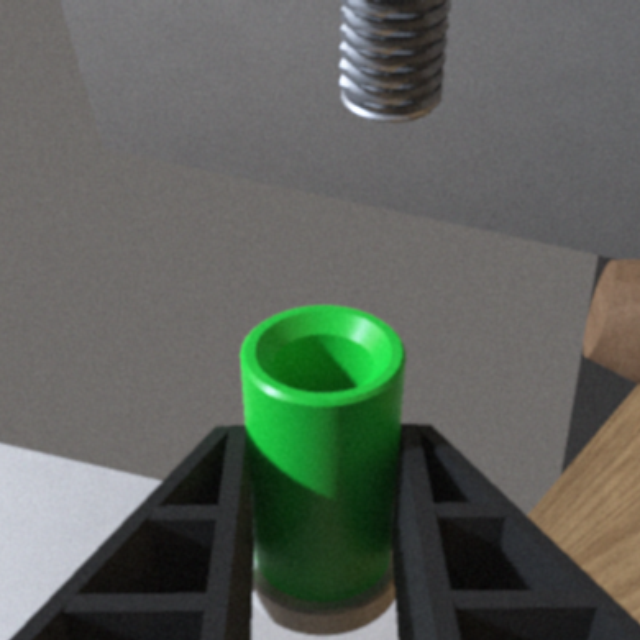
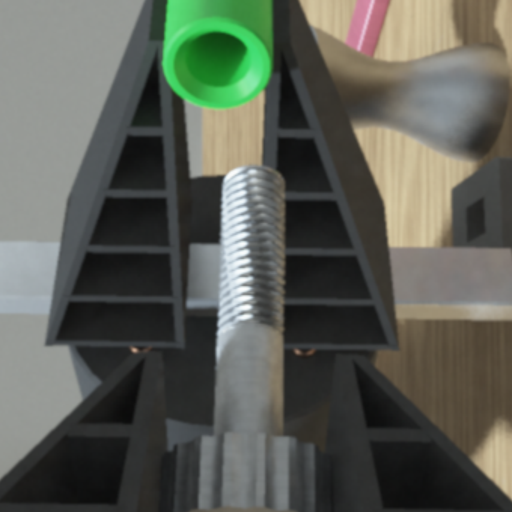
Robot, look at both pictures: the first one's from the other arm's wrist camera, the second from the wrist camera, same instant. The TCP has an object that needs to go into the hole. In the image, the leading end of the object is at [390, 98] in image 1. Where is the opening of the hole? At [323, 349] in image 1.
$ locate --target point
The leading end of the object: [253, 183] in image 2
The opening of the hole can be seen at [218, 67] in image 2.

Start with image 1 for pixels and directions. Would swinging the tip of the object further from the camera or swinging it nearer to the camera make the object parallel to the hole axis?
Nearer
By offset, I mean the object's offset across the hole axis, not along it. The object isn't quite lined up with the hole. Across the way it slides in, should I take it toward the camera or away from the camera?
toward
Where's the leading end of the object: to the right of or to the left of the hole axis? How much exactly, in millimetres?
Right, 5 mm
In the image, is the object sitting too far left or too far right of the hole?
Right
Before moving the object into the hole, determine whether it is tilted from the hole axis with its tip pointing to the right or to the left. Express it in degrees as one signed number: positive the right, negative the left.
0.3
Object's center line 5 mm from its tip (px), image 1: [394, 33]
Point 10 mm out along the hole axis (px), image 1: [323, 255]
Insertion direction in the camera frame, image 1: [0.01, 0.71, 0.71]
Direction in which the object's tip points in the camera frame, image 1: [0.02, 0.62, 0.78]
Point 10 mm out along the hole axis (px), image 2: [216, 116]
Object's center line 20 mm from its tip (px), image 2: [250, 320]
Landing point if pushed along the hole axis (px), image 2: [254, 63]
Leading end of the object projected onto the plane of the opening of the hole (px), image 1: [378, 344]
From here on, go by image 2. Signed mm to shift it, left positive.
5 mm
